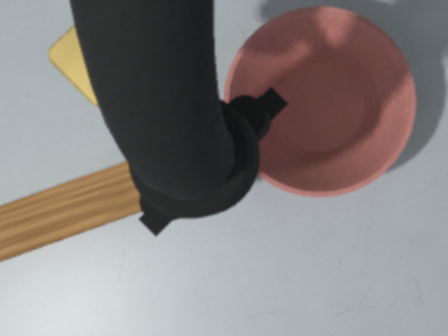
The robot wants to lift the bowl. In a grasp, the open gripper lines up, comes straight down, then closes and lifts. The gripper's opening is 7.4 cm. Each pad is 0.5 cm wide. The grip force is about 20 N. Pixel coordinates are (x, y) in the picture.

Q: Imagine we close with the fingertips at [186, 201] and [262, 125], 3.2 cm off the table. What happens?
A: It swings in the fingers, since they grip too far from its center of mass.
